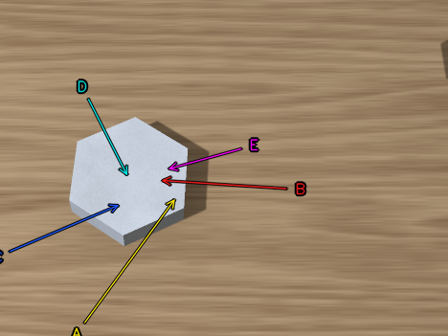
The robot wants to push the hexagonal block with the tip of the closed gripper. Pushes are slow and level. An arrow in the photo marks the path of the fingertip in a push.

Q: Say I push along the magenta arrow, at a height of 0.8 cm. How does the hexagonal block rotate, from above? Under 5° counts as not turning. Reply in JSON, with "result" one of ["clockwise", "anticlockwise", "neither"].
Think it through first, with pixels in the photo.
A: The push goes from (241, 148) to (169, 168).
In the photo, it goes mostly left.
The center of mass is at (130, 180).
The push's line passes through the center of mass.
Pushing left, through the center of mass, slides it with almost no turn.
Answer: {"result": "neither"}
